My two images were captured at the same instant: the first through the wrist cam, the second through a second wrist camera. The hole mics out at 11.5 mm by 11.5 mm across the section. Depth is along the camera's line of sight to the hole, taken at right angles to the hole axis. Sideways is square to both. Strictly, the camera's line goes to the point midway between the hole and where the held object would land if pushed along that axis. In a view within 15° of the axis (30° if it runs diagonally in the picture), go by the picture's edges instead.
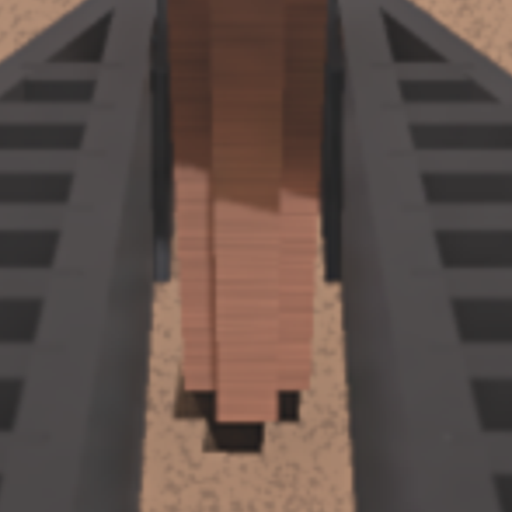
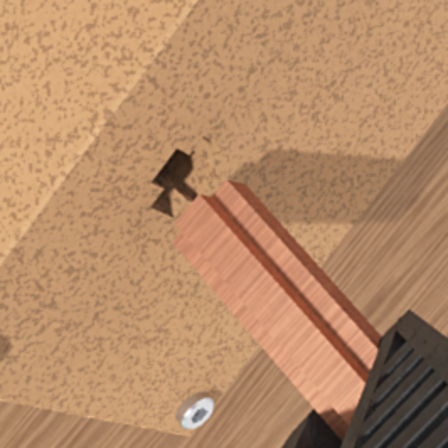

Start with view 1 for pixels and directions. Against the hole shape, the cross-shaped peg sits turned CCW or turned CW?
CCW
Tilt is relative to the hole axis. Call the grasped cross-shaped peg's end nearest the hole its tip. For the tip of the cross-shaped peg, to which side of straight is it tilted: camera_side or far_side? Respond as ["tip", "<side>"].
["tip", "camera_side"]
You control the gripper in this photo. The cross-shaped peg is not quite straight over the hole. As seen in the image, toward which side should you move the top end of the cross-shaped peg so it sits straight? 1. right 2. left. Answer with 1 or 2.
2
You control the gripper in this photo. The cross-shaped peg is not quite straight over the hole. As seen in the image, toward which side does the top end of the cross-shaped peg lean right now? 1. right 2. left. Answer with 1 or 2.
1
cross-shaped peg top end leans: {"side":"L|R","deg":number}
{"side":"R","deg":10}
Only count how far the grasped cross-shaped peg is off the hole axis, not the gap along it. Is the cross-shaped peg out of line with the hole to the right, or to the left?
right
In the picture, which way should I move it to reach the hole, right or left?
left
